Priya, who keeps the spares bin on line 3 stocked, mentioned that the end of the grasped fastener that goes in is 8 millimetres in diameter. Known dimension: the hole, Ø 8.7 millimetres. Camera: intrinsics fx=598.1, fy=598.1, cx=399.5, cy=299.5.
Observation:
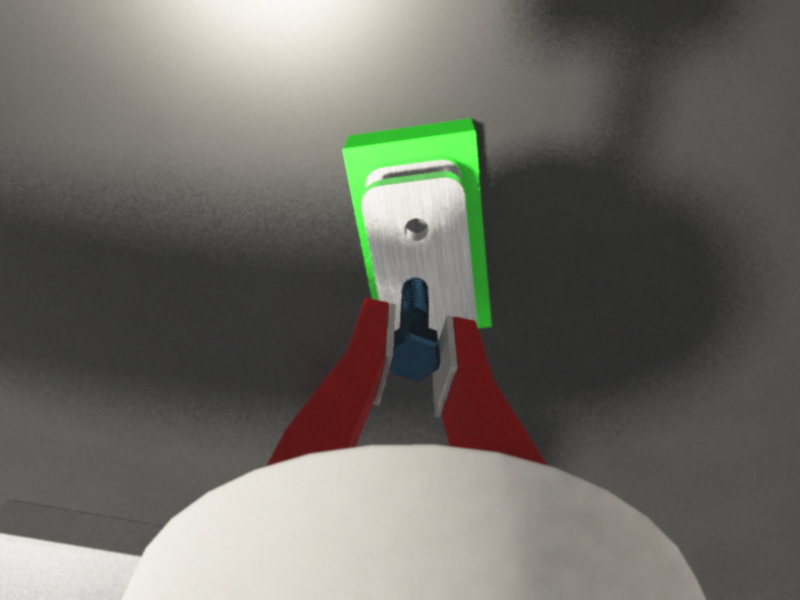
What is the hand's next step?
It's lined up and straight, so guide it straight in.

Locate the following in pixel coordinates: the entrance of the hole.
(416, 229)

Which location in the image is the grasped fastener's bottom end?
(415, 288)

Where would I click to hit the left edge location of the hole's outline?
(404, 229)

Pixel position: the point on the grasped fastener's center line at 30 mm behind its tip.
(413, 346)

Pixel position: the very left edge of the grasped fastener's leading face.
(402, 288)

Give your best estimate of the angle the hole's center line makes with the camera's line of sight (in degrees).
23°

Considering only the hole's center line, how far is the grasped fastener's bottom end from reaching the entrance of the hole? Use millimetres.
44.1 mm

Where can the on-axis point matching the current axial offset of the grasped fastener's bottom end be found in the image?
(416, 288)

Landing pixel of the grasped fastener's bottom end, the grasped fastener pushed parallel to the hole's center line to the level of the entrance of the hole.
(415, 229)
